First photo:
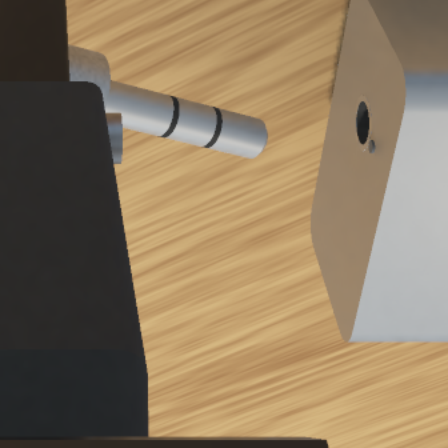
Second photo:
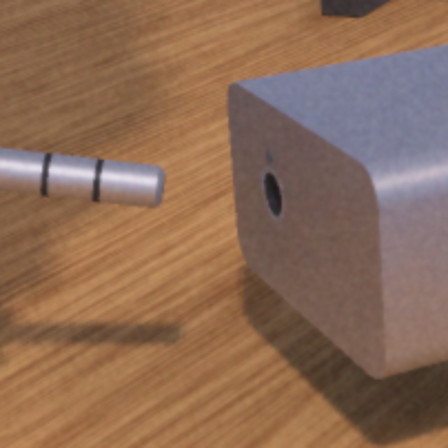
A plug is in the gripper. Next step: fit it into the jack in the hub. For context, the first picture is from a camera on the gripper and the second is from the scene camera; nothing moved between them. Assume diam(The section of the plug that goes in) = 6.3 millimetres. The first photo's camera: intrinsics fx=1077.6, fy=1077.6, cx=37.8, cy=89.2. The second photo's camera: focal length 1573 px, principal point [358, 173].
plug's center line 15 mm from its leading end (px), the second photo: [61, 176]
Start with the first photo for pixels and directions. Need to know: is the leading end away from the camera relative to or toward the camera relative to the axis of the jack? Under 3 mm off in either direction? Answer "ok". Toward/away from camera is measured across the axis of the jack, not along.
toward
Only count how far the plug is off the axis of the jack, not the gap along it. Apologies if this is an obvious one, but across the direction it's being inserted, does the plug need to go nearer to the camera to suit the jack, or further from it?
further
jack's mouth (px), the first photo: [362, 122]
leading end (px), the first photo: [259, 139]
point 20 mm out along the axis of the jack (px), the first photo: [236, 122]
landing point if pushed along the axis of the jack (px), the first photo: [370, 139]
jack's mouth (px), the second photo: [273, 194]
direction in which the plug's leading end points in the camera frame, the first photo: [0.90, 0.22, 0.37]
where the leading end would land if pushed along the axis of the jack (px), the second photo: [271, 166]
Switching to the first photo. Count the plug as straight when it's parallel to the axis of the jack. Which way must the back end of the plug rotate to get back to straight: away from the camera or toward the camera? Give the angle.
Away from the camera, 23°
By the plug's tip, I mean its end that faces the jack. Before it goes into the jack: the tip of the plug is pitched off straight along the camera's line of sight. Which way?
Away from the lens
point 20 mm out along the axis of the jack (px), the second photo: [148, 220]
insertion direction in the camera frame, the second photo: [0.90, -0.19, 0.39]
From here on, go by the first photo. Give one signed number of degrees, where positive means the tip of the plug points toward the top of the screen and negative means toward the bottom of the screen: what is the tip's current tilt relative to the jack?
-12
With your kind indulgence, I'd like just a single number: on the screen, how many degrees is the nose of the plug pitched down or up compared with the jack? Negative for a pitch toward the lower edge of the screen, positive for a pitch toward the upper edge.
-12°
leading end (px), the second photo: [163, 187]
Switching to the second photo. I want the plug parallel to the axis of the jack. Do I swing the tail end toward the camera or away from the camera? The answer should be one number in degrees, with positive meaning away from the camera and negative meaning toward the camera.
-19
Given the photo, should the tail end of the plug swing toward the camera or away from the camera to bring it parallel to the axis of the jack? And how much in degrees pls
19° toward
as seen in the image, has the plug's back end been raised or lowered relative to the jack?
it's been raised.
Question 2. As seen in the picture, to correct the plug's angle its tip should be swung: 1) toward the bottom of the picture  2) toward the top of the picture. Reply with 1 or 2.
2
